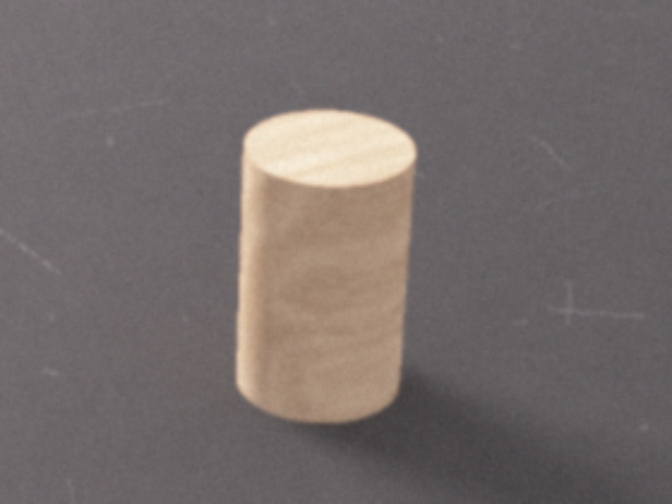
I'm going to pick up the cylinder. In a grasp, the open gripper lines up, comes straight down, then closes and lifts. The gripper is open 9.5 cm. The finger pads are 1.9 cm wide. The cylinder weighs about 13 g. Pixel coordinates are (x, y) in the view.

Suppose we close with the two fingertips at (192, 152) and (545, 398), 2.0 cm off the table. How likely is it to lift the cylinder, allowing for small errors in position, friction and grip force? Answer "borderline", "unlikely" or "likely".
likely
